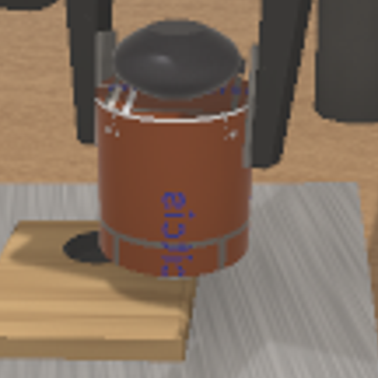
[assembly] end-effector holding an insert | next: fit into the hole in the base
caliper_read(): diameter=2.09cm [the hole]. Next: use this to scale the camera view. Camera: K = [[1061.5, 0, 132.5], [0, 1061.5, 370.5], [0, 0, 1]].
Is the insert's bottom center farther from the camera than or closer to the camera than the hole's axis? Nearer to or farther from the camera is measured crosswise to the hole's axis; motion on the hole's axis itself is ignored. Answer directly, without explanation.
closer

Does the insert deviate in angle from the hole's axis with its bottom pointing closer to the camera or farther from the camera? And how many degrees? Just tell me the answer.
farther, 1°

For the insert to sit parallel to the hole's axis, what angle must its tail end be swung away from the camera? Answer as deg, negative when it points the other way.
1

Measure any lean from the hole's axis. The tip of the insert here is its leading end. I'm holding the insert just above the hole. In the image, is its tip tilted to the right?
No

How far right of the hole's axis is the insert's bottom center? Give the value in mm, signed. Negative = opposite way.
19

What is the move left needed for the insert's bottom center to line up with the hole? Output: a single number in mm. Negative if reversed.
19
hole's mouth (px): x=101, y=246
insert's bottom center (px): x=174, y=262
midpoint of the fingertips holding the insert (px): x=175, y=154
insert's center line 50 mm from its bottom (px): x=176, y=70
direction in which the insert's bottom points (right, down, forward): [0.01, 0.84, 0.55]
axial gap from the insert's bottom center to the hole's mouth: 2 mm
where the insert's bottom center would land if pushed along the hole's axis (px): x=174, y=270
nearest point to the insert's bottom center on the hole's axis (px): x=101, y=238
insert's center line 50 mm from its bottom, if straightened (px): x=166, y=69
